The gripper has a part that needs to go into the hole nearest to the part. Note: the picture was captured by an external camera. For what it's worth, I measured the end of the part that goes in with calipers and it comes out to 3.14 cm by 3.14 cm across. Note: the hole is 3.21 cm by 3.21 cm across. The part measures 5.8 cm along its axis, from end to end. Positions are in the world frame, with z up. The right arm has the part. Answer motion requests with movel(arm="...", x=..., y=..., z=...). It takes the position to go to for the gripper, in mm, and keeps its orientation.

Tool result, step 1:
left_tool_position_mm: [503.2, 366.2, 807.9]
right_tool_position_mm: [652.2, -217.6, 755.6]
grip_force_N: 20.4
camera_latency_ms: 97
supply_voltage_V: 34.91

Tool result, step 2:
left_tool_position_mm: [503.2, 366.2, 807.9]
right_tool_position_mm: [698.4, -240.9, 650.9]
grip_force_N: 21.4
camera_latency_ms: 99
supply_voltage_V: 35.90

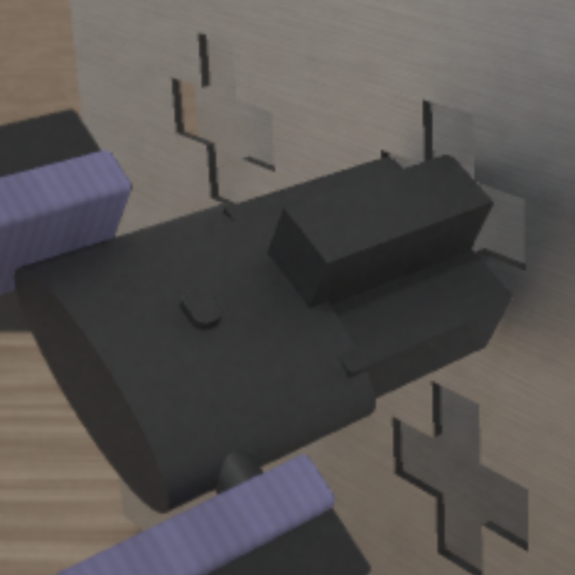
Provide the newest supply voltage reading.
35.90 V
